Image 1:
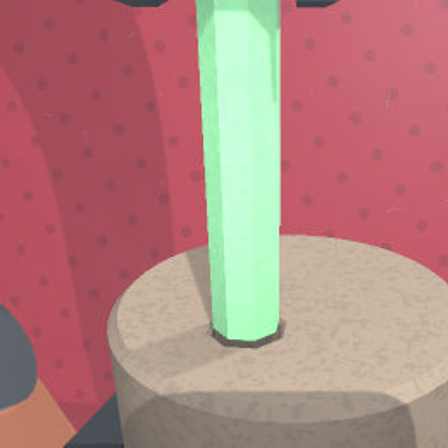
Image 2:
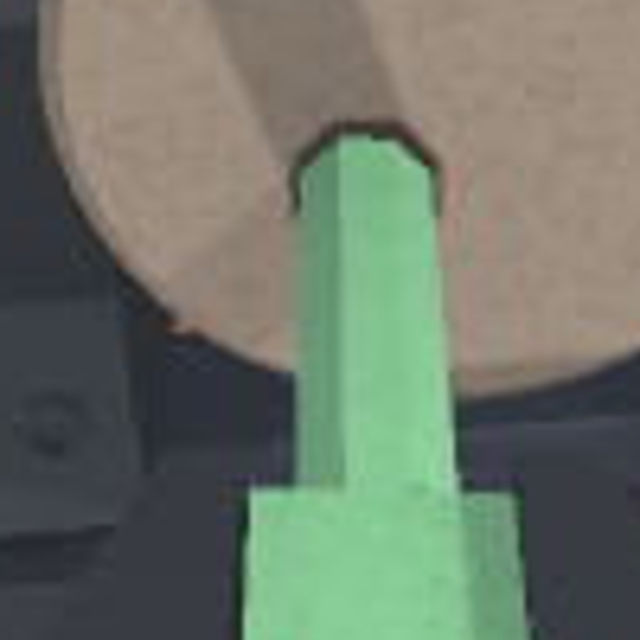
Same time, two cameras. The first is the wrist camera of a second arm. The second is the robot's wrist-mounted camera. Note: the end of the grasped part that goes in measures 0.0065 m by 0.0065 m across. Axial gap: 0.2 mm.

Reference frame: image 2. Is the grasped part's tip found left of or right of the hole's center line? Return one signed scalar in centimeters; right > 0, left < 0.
0.0

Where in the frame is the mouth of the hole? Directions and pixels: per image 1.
[247, 327]

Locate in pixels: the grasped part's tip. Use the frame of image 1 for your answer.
[246, 326]

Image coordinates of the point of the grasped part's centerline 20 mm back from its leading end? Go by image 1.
[242, 135]

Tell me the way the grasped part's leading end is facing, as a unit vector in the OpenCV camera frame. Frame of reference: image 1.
[-0.01, 0.88, 0.47]

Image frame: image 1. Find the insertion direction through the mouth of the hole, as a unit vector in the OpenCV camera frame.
[-0.01, 0.88, 0.47]

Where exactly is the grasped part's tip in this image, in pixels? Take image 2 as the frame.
[365, 192]

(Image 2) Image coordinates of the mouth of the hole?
[365, 188]

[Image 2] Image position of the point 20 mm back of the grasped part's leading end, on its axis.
[372, 413]

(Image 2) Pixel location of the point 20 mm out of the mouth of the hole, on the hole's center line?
[371, 408]

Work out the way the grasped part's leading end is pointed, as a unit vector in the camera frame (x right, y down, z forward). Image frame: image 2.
[-0.02, -0.44, 0.90]

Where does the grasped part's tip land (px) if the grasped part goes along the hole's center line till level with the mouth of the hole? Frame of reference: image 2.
[365, 190]

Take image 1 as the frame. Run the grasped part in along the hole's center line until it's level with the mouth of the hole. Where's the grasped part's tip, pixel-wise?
[246, 328]
